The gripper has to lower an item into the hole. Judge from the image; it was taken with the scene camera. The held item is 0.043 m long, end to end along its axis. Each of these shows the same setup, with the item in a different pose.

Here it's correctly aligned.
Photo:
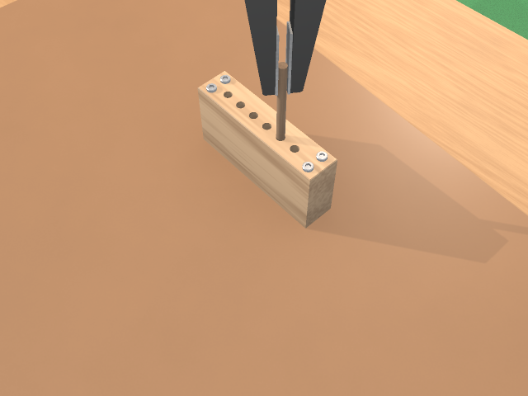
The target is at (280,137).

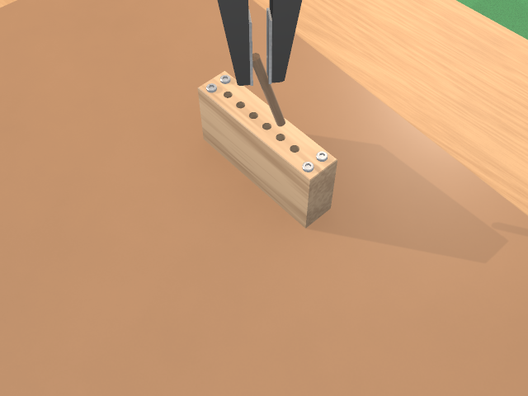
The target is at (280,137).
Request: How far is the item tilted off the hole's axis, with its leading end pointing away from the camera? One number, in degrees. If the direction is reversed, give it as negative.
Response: 5
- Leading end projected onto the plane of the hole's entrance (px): (280,137)

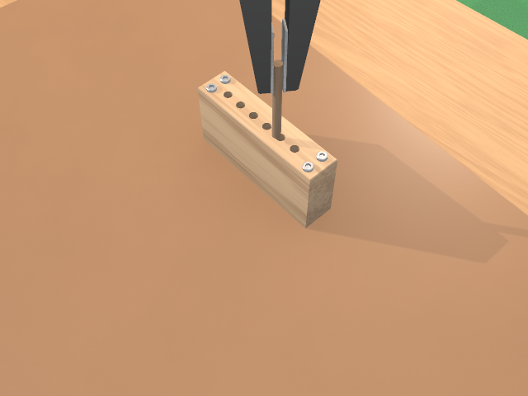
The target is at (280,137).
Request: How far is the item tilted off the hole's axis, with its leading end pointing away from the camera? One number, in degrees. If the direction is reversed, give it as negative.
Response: 0
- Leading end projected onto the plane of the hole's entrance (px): (276,139)

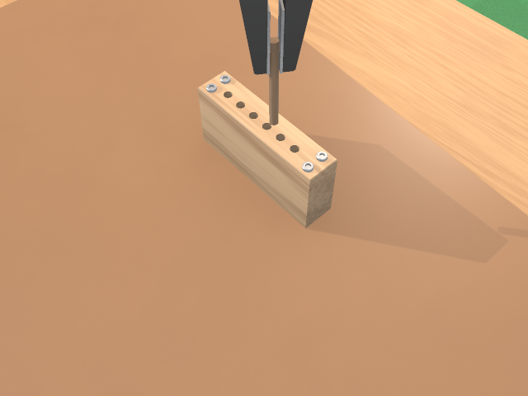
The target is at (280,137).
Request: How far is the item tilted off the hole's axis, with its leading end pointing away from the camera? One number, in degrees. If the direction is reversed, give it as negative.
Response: -5
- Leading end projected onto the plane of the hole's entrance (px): (273,139)

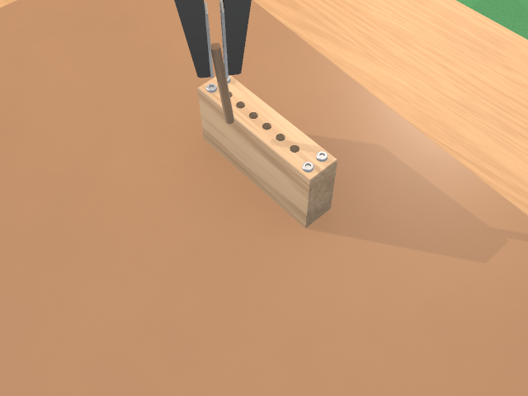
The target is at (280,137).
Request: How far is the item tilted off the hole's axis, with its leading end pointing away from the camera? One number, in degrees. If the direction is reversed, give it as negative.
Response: 0
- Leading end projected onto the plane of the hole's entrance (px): (230,134)

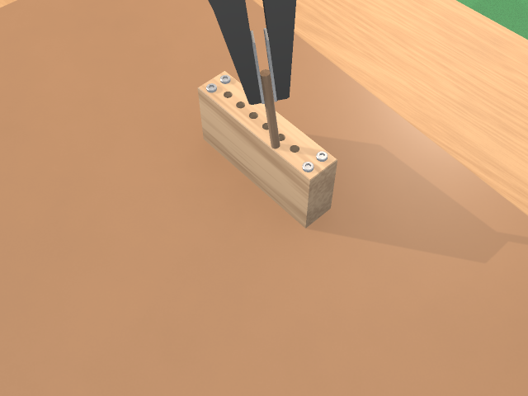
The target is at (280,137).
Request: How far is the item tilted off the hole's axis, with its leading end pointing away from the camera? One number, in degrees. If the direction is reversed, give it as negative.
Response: -2
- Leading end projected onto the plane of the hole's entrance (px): (275,145)

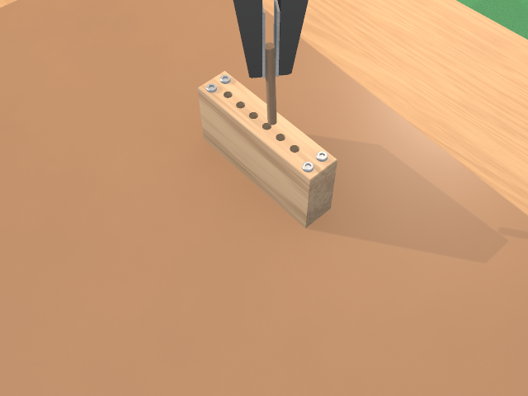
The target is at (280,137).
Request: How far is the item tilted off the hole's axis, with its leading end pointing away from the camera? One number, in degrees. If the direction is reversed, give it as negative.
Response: 0
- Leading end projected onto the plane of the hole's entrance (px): (272,139)

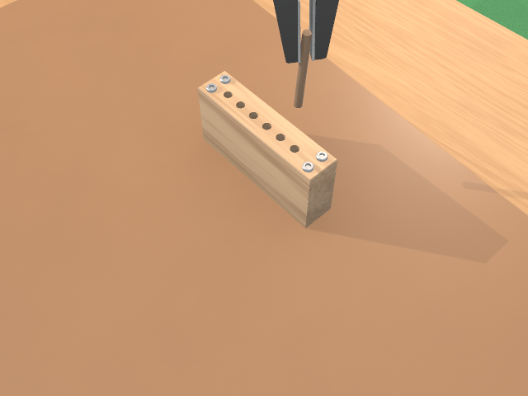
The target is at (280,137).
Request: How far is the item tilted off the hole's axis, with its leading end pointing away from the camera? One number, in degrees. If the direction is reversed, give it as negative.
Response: 0
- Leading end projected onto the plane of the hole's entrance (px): (297,106)
